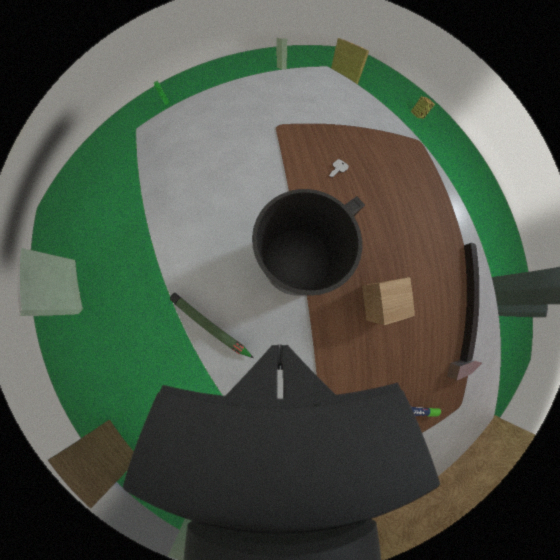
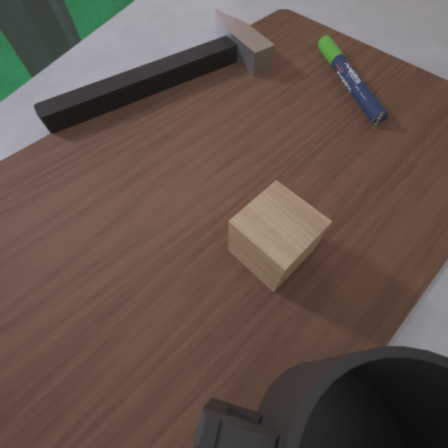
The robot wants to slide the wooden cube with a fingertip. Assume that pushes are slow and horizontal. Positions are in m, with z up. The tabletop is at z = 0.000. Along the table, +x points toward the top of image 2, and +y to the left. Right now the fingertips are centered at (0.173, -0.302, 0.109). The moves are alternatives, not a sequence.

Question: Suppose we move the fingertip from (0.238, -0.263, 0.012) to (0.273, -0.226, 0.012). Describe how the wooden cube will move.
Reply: It slides, and turns counterclockwise by about 25° (seen from above).

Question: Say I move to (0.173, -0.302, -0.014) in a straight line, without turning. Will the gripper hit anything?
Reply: Yes

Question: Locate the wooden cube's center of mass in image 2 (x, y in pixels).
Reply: (274, 237)
